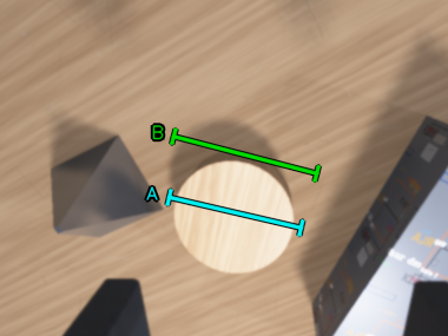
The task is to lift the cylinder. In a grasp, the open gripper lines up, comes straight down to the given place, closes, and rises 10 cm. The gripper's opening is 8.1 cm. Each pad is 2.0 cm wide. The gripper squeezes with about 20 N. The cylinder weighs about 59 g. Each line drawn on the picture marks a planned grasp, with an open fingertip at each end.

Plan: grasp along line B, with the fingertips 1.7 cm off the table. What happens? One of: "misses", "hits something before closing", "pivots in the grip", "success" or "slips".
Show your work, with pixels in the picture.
Open fingertips: (173, 136) and (316, 173)
Way in: clear.
The fingers overlap it by 1.0 cm from their tips.
They meet a corner or a slope.
That's too steep for friction to hold.
Answer: slips
